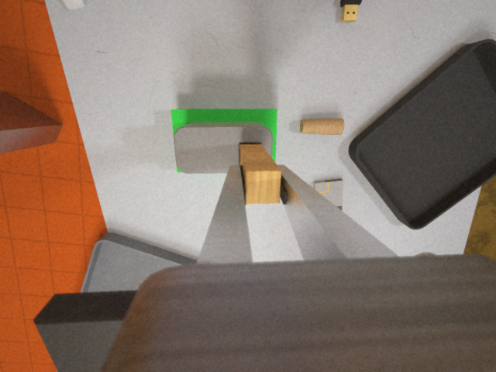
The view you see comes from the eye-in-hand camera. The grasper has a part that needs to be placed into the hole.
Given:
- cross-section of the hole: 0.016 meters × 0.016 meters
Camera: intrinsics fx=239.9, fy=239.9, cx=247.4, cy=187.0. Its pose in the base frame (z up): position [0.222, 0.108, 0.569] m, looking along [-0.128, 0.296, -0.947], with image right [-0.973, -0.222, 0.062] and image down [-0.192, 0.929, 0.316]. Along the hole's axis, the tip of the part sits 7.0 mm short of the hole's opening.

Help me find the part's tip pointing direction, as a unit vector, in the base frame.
[0.00, -0.01, -1.00]

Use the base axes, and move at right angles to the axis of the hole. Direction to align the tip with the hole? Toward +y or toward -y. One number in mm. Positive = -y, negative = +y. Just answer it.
-0.2

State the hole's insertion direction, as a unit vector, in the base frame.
[0.00, 0.00, -1.00]

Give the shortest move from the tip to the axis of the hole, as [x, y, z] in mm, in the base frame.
[-0.3, 0.2, 0.0]

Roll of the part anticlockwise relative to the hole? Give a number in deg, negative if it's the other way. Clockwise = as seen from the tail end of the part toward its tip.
0
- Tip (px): [250, 155]
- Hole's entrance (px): [250, 153]
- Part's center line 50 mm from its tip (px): [257, 173]
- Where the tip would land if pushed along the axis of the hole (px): [250, 153]
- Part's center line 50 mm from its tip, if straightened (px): [257, 173]
